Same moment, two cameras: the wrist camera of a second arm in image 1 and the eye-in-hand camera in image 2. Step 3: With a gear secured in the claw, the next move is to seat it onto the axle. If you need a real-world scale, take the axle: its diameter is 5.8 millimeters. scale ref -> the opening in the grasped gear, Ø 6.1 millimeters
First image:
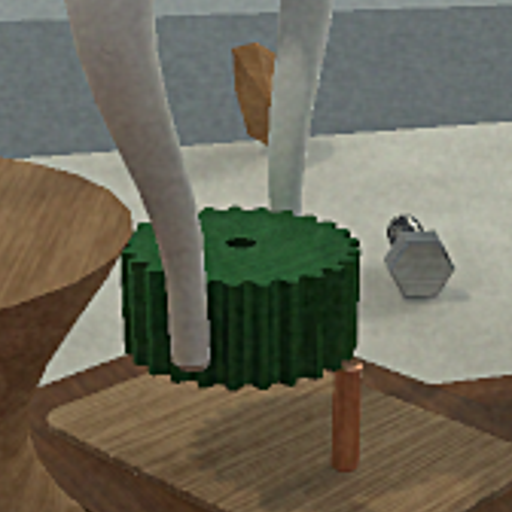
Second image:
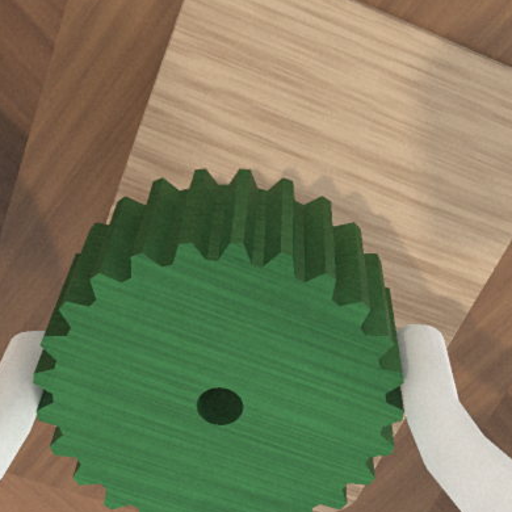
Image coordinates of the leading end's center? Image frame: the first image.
(241, 341)
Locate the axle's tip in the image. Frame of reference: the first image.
(348, 362)
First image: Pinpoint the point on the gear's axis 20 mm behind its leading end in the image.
(241, 250)
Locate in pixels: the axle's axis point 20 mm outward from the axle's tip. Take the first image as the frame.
(351, 269)
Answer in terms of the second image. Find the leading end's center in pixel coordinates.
(229, 318)
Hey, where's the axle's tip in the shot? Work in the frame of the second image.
(229, 441)
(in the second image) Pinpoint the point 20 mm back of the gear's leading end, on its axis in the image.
(220, 399)
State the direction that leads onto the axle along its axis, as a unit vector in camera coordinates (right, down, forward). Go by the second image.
[0.00, -0.55, 0.84]
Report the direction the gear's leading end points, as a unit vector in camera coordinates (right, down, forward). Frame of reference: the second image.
[0.00, -0.55, 0.84]
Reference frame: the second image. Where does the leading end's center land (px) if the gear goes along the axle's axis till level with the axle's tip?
(229, 317)
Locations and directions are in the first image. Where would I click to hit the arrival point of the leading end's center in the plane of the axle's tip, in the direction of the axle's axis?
(241, 343)
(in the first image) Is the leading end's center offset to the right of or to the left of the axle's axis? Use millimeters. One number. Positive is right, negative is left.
-21.7
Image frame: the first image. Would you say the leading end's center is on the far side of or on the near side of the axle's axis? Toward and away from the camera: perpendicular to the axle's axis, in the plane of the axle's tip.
Far side
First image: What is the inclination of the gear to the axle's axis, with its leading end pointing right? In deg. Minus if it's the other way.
0.0
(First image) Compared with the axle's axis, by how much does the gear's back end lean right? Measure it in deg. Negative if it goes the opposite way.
0.0
